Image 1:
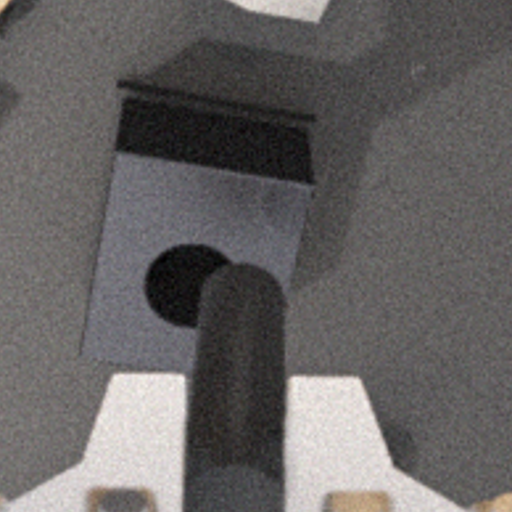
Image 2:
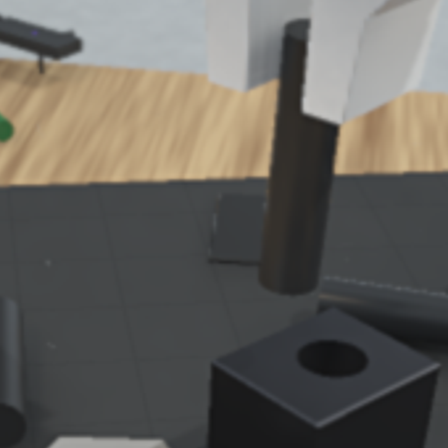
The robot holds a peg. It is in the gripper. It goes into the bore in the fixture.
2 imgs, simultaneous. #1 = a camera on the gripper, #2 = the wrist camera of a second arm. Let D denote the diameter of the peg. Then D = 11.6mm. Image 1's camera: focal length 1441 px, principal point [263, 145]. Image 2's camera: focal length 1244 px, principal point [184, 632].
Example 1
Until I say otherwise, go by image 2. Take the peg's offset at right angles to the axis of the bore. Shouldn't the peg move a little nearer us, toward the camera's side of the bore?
No
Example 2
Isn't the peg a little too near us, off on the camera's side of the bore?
Yes
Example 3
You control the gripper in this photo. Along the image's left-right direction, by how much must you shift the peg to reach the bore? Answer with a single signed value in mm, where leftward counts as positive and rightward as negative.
-10 mm
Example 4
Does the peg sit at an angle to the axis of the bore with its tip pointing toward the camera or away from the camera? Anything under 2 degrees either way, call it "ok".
ok
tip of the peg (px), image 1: [242, 300]
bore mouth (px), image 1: [192, 286]
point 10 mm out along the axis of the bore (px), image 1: [190, 321]
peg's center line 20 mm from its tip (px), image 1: [238, 381]
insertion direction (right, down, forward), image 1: [-0.02, -0.40, 0.91]
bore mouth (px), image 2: [332, 358]
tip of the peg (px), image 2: [288, 280]
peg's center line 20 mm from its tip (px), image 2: [300, 178]
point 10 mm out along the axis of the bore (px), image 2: [338, 313]
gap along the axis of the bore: 17 mm
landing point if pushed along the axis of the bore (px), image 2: [280, 361]
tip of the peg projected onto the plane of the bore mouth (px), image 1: [241, 240]
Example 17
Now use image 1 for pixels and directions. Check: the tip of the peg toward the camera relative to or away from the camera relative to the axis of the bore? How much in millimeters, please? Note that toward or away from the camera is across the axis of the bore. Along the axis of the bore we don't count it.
8 mm toward
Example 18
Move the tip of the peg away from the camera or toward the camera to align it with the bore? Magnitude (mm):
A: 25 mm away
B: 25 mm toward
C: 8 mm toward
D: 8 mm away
D
